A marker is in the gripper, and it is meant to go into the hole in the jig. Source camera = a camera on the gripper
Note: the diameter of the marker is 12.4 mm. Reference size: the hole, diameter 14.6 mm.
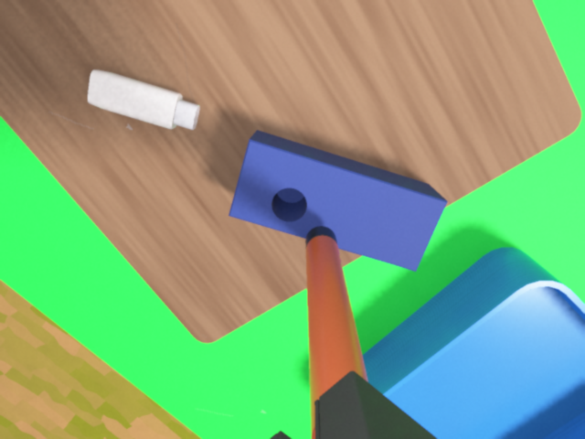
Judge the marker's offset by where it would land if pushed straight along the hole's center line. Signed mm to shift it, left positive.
12.9 mm
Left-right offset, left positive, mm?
-12.9 mm
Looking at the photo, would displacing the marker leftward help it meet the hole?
Yes
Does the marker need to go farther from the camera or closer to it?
Closer to the camera, by 12.1 mm.
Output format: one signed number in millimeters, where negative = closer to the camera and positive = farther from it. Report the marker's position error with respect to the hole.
12.1
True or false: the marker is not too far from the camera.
False
